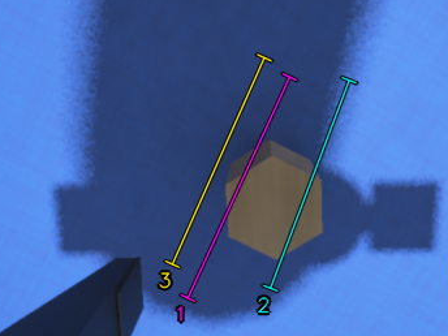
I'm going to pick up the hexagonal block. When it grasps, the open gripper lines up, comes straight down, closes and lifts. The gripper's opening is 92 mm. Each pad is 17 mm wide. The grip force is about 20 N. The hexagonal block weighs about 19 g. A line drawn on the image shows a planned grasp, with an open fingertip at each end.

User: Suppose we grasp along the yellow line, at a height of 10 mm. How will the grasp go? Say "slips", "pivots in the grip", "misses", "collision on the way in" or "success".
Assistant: slips
